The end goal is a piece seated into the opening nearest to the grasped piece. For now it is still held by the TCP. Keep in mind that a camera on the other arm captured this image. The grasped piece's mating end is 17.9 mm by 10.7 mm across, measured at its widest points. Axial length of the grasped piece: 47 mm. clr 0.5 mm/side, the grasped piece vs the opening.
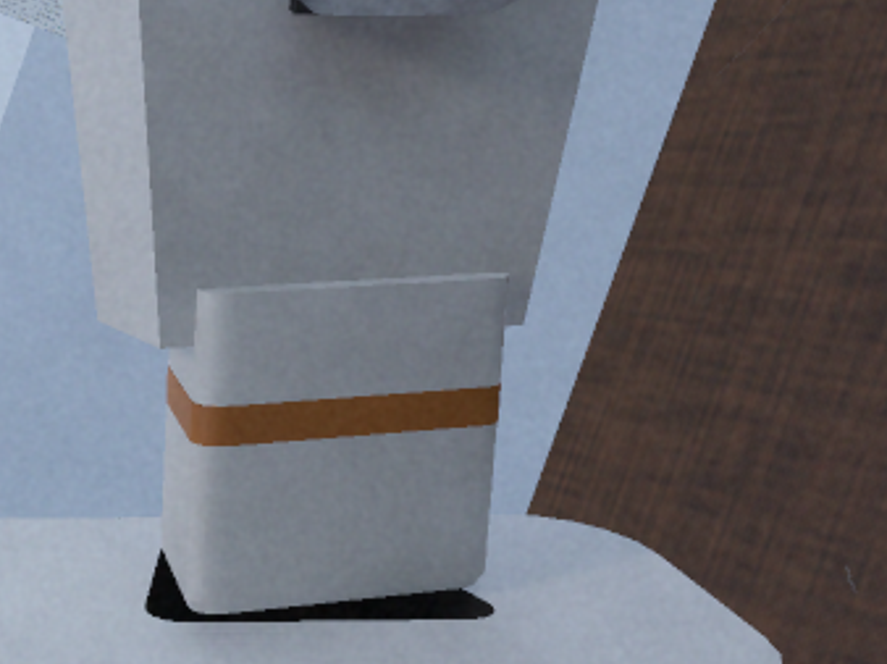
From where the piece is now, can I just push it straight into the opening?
No. Tilt the piece's tail end 3° closer to the camera, pivoting on its leading end. Roll it 14° clockwise, as seen from its tail end. Then push it straight in.
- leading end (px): (294, 570)
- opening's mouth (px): (296, 577)
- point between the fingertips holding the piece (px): (333, 8)
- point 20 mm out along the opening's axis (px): (325, 225)
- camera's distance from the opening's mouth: 10.7 cm
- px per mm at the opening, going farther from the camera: 6.8
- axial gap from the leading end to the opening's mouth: 0.5 mm
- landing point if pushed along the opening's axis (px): (294, 578)
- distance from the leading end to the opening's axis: 0.2 mm
